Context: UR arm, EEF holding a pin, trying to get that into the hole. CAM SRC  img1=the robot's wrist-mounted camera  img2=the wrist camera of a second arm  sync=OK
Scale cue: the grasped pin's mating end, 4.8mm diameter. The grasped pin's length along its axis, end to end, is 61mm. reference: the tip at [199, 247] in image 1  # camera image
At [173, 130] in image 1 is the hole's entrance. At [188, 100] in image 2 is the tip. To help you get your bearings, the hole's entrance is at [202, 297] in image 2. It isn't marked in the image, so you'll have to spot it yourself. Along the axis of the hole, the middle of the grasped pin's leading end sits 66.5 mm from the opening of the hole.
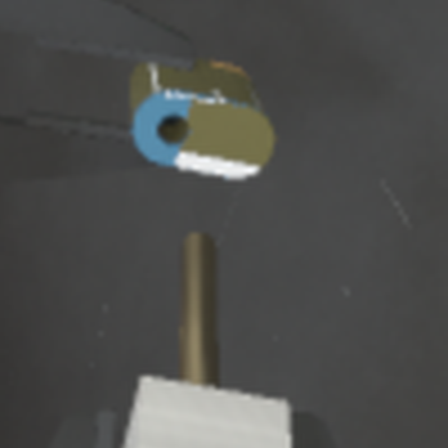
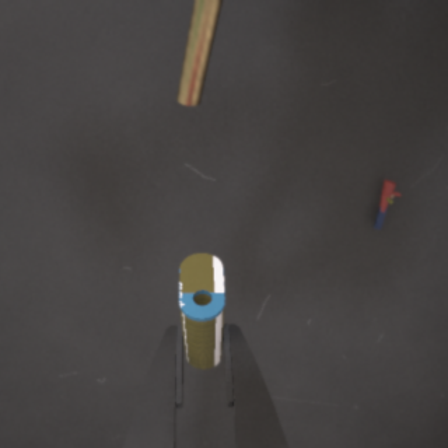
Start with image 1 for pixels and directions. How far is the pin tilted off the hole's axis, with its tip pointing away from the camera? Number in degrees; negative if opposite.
-9.8
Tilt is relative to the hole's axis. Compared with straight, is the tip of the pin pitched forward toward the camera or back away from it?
The tip is pitched forward toward the camera.
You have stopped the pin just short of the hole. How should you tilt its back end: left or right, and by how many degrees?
Right, 5.8°
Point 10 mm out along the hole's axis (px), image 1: [176, 145]
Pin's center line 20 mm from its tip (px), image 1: [199, 328]
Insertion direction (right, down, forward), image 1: [-0.05, -0.50, 0.87]
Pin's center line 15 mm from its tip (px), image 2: [202, 32]
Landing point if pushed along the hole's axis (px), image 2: [197, 298]
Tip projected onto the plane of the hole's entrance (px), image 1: [174, 121]
